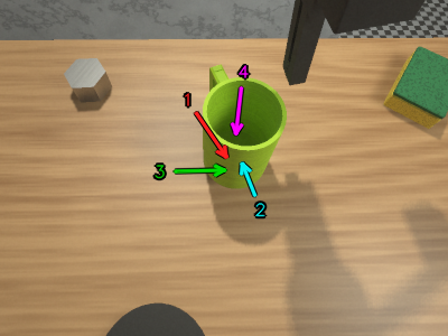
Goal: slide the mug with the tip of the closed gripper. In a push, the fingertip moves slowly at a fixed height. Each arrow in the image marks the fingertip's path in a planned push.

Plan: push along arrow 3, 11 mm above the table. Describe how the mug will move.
It slides, and turns counterclockwise by about 20° (seen from above).
